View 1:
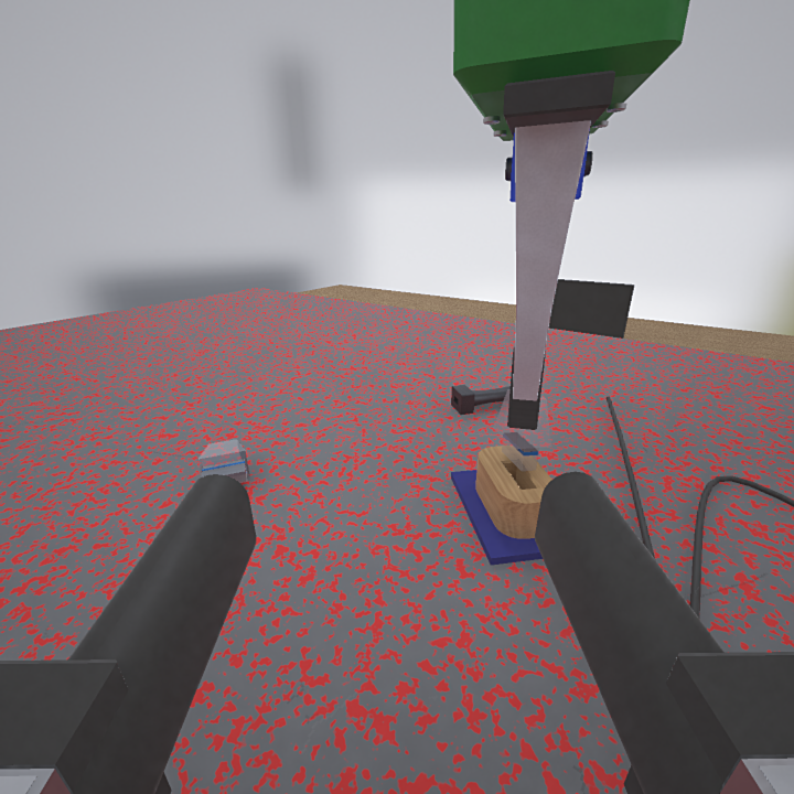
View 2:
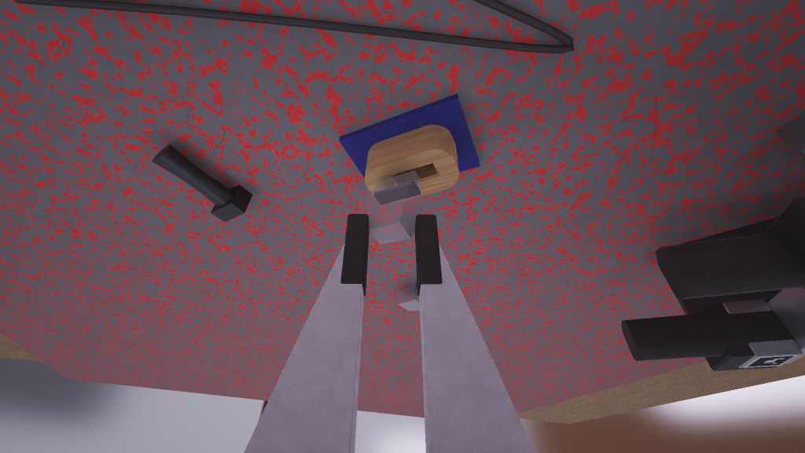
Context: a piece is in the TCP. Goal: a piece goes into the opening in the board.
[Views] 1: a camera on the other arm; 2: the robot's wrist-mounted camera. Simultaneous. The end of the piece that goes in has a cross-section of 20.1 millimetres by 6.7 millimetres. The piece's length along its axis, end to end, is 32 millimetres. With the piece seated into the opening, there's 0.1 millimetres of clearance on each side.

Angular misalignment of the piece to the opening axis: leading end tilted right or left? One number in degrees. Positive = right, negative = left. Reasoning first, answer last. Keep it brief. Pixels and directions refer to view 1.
Leading end at [517, 460]
10 mm back along its center line: [520, 440]
If it were straight, that would be at [520, 441]
The difference has a component of 0.2 px right
At about 2.37 px/mm, that's 0.2 / 2.37 = 0.1 mm
Its back end leans asin(0.1 / 10) = 1° that way, so its leading end points left
Answer: -1
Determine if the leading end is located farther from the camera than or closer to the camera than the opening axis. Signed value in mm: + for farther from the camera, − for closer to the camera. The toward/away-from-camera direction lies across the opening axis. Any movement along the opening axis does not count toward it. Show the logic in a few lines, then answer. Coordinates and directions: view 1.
View 1: leading end at [517, 460], opening at [519, 473]
View 2: leading end at [399, 180], opening at [414, 176]
Let g be the gap along the axis, d the offset away from view 1's camera, and s the offset to the right in view 1
s ≈ -1.5 mm
In view 1 it looks 5.6 mm out along the axis: 0.84 g + 0.54 d = 5.6
In view 2 it looks -7.1 mm across the axis (right is positive): -1.0 d + 0.08 s = -7.1
Solving: g = 2.2 mm, d = 7.0 mm
Answer: 7.0
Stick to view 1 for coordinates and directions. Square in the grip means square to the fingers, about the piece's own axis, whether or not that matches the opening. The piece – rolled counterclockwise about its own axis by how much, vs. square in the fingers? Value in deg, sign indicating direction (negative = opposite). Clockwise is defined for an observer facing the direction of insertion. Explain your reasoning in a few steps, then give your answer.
Across its leading end, its midline runs from [511, 461] to [524, 460]
Square in the fingers, that would run from [510, 459] to [525, 461]
So it's rolled about 28° counterclockwise
Answer: 28
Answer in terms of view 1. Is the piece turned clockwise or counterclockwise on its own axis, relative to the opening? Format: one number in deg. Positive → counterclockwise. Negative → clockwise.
3
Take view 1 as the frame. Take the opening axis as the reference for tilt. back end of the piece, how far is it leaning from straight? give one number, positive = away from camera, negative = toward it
+5°
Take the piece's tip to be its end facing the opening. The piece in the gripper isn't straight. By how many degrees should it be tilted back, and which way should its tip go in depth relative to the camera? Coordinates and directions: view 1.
5°, tip away from the camera
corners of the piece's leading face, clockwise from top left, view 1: [502, 451], [514, 450], [534, 470], [521, 471]
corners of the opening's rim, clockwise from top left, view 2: [391, 176], [432, 164], [437, 175], [397, 186]
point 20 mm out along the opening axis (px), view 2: [414, 208]
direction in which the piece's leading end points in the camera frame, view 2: [0.12, -0.76, 0.64]
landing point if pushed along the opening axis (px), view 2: [399, 177]
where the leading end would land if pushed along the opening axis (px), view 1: [517, 464]
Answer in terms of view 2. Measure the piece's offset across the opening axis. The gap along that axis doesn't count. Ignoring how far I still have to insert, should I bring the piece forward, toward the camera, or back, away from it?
I should bring it forward.
